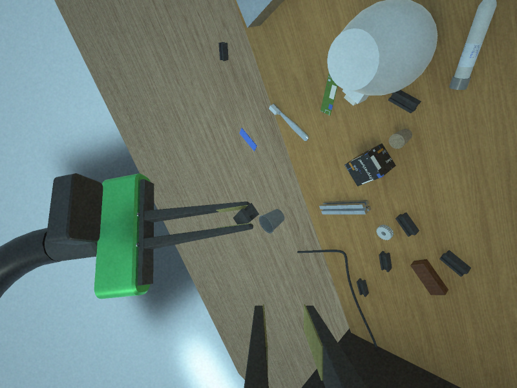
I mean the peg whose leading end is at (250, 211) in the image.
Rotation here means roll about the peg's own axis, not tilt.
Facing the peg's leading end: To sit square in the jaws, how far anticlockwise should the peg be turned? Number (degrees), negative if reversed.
-29.5
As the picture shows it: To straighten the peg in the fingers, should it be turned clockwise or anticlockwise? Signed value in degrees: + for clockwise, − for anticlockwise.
29.5
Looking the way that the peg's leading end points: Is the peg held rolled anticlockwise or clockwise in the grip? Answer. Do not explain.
Clockwise
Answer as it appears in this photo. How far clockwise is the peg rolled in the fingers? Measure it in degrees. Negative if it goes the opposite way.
-29.5
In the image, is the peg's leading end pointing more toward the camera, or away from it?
Toward
